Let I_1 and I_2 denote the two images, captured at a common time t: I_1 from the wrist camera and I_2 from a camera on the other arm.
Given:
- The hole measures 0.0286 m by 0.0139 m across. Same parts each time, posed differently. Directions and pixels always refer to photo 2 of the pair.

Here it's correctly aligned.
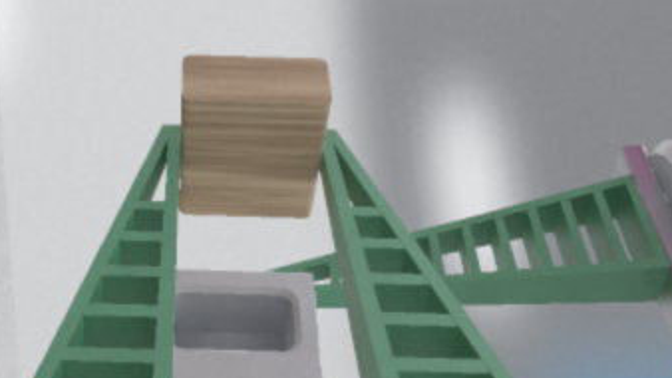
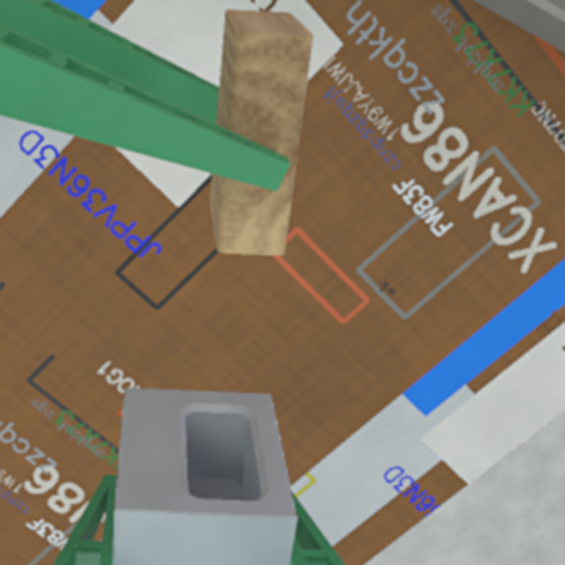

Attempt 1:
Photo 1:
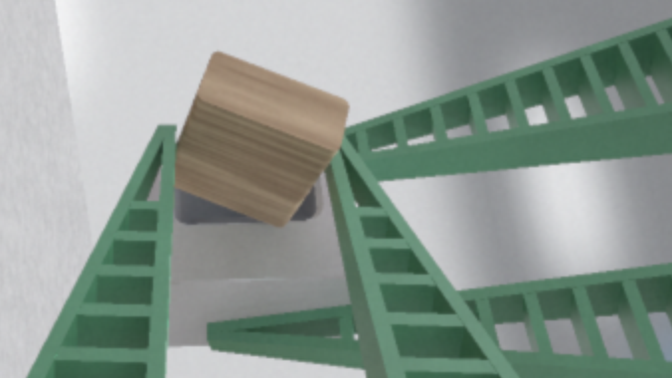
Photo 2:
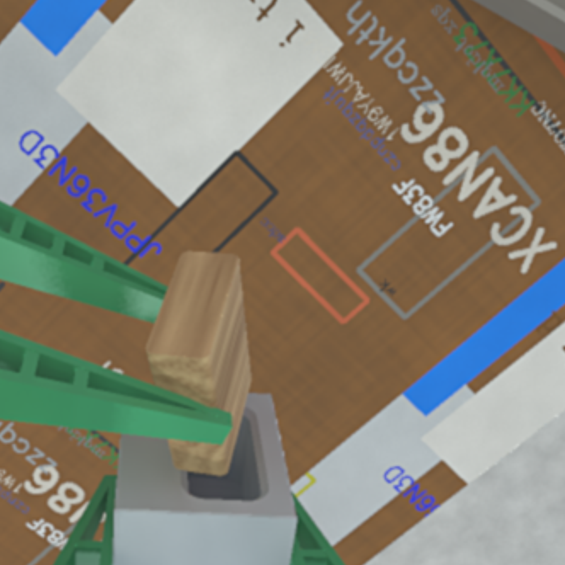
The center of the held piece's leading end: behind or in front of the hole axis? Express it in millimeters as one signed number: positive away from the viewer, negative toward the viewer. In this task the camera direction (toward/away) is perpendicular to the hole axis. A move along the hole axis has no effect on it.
2
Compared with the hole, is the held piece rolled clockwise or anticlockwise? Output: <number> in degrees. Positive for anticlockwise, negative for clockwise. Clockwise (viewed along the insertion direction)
-16
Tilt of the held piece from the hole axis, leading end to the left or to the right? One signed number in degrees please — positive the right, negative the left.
9
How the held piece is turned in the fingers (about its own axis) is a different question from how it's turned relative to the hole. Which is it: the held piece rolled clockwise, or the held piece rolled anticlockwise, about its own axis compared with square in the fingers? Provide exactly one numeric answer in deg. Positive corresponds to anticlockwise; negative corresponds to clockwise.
-16
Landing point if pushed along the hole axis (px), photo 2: (211, 439)
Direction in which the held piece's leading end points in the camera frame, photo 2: [0.15, 0.70, 0.70]

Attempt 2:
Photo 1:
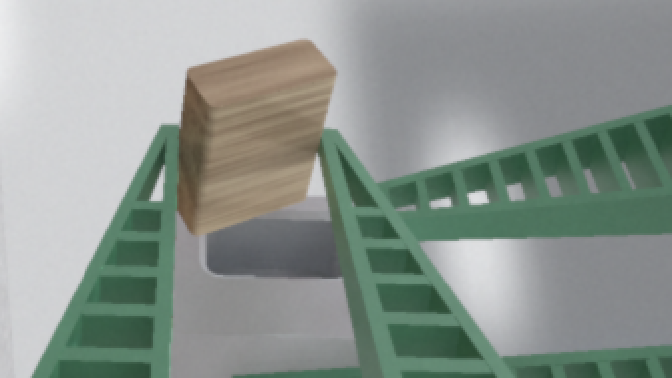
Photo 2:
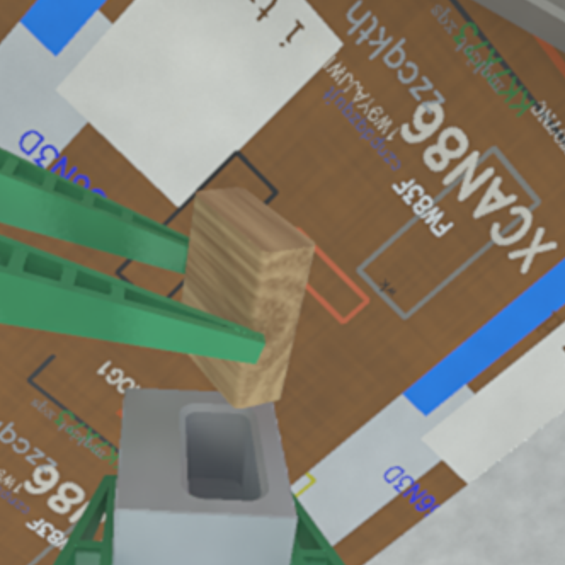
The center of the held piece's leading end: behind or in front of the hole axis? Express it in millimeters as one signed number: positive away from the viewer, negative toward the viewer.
8
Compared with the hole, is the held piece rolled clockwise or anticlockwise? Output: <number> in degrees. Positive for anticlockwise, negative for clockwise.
26
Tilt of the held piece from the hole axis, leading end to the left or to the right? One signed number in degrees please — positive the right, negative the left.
-4
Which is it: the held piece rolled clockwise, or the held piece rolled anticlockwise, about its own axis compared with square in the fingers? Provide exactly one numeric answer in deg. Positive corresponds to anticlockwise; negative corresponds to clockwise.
26
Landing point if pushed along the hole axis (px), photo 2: (220, 424)
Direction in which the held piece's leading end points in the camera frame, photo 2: [-0.10, 0.84, 0.54]

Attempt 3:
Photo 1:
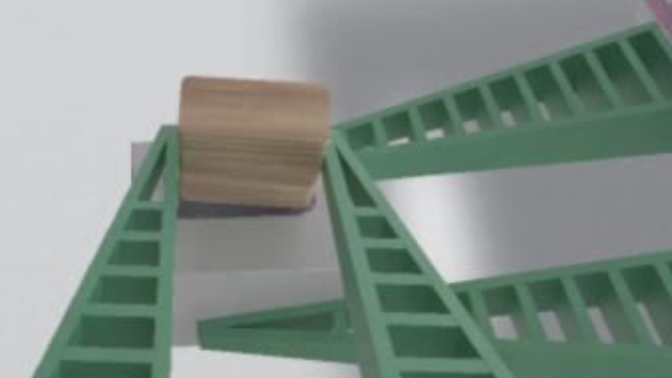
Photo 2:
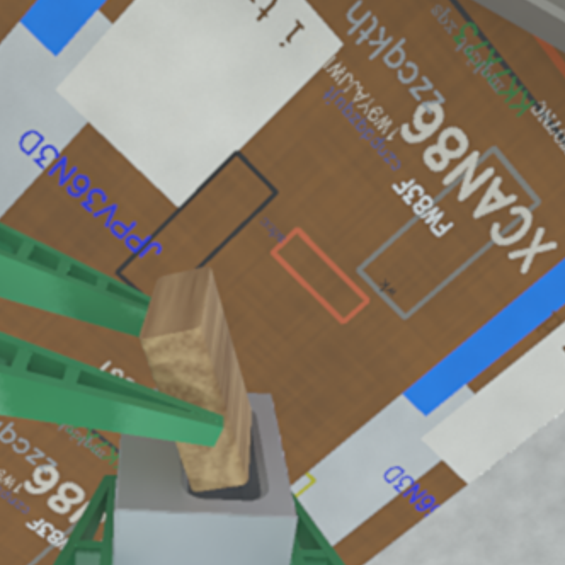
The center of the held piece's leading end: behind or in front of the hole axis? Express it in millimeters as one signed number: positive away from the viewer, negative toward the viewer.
-2
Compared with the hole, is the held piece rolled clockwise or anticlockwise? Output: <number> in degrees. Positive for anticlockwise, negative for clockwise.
-7
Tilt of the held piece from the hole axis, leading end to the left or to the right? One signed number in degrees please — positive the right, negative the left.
19
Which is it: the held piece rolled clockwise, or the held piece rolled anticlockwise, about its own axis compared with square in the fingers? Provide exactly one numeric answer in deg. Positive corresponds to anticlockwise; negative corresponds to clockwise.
-3
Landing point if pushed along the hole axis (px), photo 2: (222, 454)
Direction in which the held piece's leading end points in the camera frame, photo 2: [0.29, 0.86, 0.42]

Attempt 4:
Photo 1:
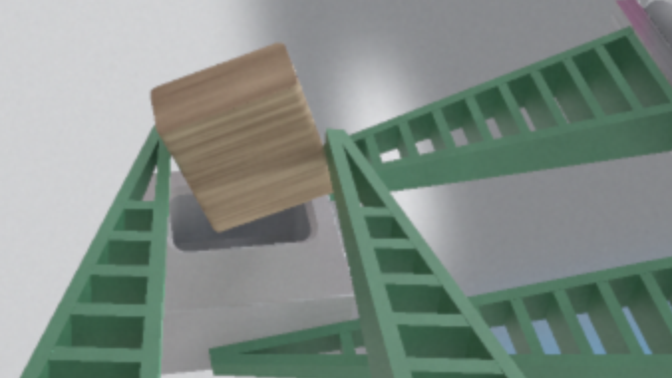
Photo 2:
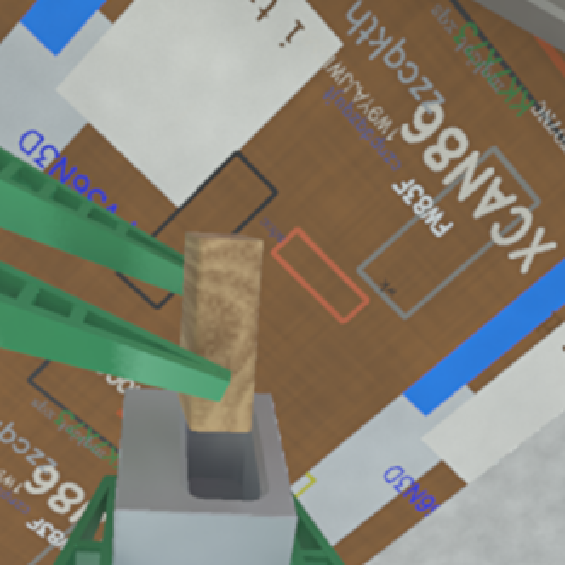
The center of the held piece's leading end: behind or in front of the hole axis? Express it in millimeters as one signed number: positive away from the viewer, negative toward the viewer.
-5
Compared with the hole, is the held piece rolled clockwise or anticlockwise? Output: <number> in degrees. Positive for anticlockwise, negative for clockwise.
3
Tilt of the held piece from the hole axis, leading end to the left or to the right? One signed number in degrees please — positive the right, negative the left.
2
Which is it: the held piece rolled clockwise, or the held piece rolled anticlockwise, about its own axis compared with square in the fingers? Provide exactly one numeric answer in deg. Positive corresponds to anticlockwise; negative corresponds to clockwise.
12
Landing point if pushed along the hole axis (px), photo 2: (207, 462)
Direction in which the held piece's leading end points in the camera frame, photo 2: [-0.04, 0.99, 0.16]

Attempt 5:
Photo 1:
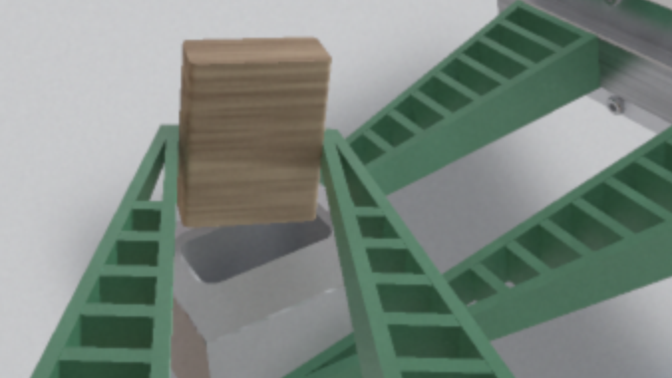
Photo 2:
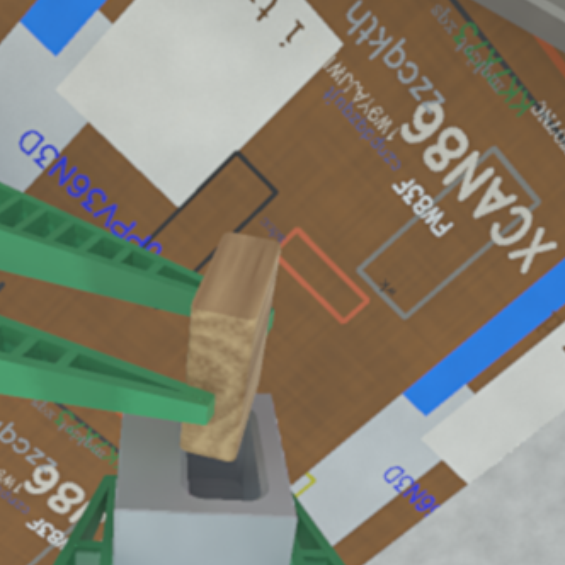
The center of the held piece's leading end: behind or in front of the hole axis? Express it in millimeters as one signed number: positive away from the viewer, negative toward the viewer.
2
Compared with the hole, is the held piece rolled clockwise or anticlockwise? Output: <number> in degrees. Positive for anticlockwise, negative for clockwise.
-16
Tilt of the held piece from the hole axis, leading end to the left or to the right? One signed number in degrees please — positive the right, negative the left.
-1
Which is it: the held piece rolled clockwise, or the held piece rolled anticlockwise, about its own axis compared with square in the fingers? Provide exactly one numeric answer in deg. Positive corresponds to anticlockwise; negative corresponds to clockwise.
10
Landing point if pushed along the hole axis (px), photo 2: (218, 441)
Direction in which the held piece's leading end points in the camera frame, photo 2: [-0.04, 0.79, 0.61]
